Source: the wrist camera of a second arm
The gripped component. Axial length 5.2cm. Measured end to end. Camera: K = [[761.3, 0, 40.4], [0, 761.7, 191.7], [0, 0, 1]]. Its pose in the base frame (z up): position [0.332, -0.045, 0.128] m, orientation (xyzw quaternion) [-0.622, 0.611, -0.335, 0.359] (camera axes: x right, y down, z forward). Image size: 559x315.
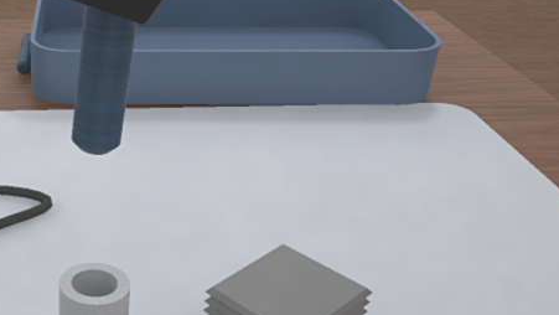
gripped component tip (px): [94, 148]
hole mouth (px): [94, 282]
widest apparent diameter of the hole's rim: 47 px
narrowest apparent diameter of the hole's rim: 27 px
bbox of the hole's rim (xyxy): [71, 269, 118, 297]
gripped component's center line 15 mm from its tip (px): [105, 63]
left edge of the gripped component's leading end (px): [79, 146]
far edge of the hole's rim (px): [94, 269]
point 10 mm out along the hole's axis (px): [95, 237]
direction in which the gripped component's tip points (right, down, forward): [-0.08, 0.88, 0.47]
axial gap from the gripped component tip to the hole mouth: 27.4 mm
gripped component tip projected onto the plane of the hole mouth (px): [91, 279]
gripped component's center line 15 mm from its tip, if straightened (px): [97, 64]
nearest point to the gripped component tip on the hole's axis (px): [98, 151]

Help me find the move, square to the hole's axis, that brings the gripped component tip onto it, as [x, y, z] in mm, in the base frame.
[-1.2, -0.5, 0.0]

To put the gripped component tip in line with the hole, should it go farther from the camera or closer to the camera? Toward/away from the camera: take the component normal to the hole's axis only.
closer

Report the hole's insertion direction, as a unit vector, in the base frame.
[-0.04, 0.01, -1.00]

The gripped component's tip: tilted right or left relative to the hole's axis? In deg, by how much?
5 degrees left

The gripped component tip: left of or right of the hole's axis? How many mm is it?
0.6 mm left
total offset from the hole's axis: 1.3 mm
